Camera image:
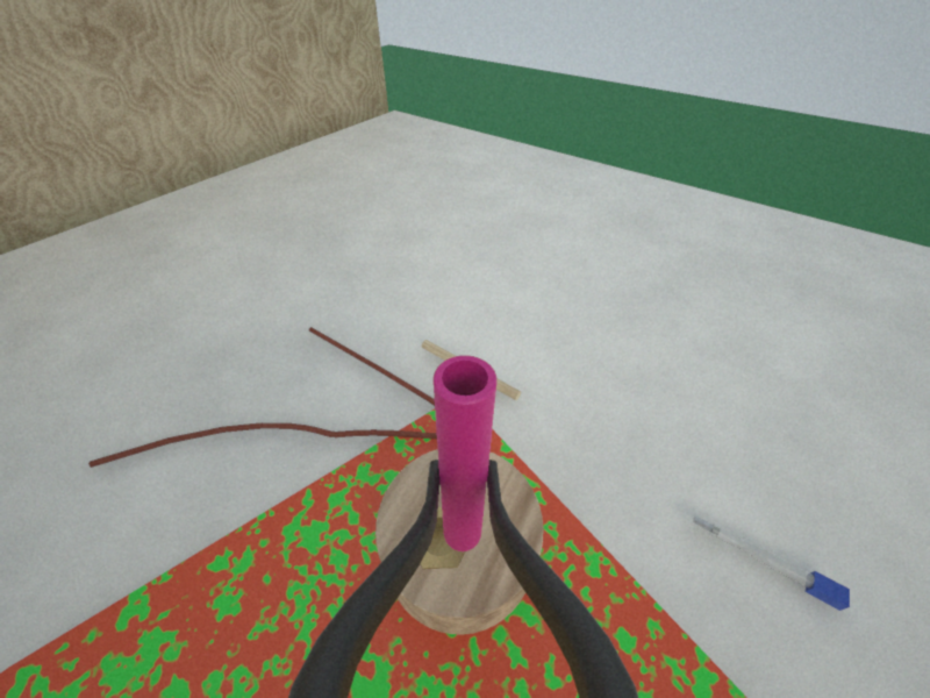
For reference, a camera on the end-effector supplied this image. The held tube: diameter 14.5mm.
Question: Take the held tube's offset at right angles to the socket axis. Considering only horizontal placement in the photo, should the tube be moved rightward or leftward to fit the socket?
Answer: It should be moved leftward.
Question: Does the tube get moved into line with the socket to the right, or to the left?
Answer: left
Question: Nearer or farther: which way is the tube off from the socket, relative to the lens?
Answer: Nearer
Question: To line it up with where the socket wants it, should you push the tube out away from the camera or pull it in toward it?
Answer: Push out
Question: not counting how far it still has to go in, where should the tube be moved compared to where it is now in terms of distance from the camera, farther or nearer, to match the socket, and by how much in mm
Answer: farther, 4 mm
